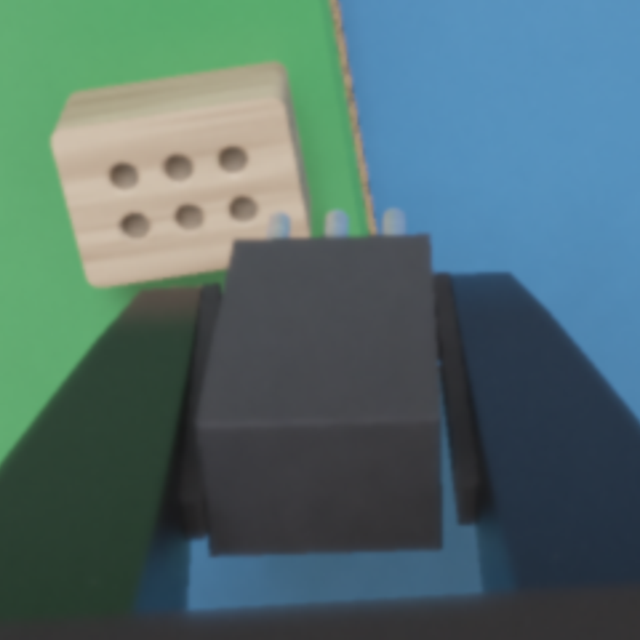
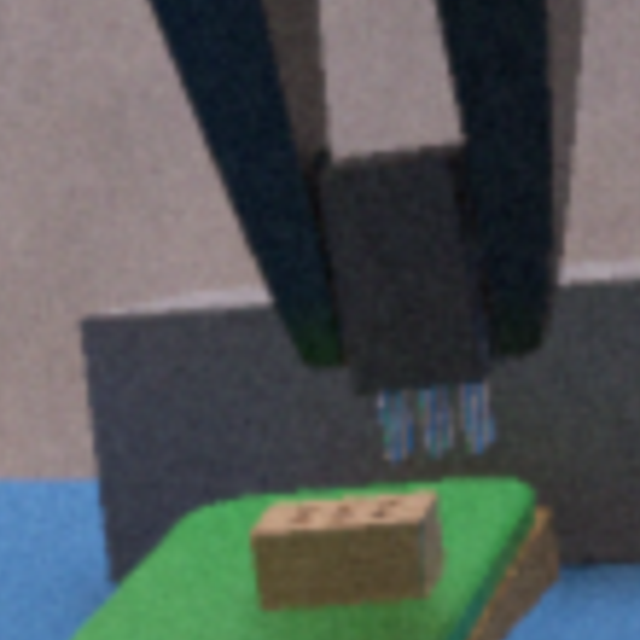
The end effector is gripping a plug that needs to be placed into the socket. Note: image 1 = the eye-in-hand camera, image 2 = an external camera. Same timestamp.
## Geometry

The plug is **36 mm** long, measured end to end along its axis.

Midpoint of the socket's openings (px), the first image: [183, 194]
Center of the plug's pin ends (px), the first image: [338, 245]
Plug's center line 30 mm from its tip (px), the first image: [325, 439]
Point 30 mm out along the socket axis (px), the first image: [150, 360]
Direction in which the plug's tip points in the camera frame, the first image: [-0.02, -0.42, 0.91]
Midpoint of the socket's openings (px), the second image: [344, 512]
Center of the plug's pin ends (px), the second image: [441, 451]
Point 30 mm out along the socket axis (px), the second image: [315, 271]
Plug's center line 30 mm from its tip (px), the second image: [403, 205]
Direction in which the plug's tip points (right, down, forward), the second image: [0.16, 0.93, 0.33]
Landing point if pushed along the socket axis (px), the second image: [448, 511]
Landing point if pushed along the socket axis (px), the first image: [337, 210]
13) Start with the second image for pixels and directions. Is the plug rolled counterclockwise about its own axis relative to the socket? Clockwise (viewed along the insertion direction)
No
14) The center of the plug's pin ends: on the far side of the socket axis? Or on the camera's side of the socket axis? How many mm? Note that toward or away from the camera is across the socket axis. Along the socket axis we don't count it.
Camera's side, 6.5 mm
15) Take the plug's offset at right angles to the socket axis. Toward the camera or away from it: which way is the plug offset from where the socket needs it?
Toward
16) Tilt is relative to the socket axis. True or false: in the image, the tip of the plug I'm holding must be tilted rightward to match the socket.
False
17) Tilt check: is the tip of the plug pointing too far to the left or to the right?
right
